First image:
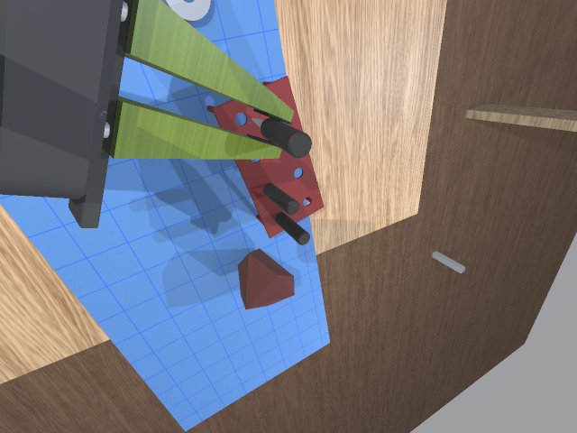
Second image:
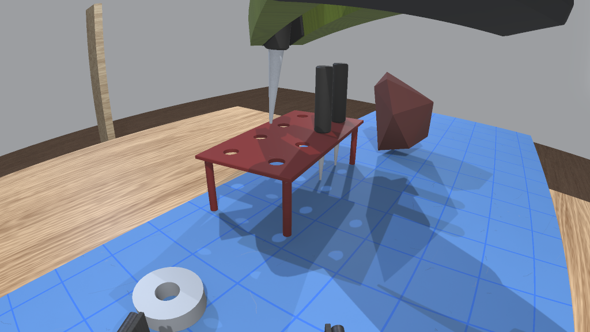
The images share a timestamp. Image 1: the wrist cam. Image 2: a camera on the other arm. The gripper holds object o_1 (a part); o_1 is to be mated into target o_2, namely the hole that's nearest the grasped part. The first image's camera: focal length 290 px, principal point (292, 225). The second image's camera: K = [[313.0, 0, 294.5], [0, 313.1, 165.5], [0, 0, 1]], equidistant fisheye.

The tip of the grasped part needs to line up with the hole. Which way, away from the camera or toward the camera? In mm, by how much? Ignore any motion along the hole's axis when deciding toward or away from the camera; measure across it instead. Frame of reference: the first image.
0.0 mm
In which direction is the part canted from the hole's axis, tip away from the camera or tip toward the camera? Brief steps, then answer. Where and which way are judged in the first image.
If it were straight, the part would be seen about 22° from end-on
It's seen about 17° from end-on
Its back end leans 22 - 17 = 5° toward the camera, so its tip points away from the camera
Final answer: Away
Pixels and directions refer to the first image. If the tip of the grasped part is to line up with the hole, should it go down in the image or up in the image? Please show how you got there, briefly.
Tip at (252, 118), hole at (241, 119)
Gap along the axis ≈ 22.1 mm
Pushed straight in, it lands at (242, 115)
Its miss has a component of 4.1 px up in the image
Scale that way ≈ 1.37 px/mm
Offset = 4.1 / 1.37 = 3.0 mm
Final answer: Down
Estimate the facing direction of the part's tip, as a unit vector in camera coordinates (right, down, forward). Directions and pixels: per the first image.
[-0.37, -0.45, 0.81]
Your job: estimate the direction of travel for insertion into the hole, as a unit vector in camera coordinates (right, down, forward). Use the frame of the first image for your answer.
[-0.47, -0.41, 0.79]
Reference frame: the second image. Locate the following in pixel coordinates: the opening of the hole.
(276, 161)
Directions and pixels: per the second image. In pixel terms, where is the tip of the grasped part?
(270, 123)
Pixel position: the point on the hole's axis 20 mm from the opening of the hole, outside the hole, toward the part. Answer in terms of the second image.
(276, 126)
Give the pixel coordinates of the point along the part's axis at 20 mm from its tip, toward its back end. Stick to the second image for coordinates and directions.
(273, 85)
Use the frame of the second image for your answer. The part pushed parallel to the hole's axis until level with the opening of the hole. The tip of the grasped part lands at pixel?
(271, 162)
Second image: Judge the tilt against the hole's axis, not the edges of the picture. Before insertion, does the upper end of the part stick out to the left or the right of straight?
right
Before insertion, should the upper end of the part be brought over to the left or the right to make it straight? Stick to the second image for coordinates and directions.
left
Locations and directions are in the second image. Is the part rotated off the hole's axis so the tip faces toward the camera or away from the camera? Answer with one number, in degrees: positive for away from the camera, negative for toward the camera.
4
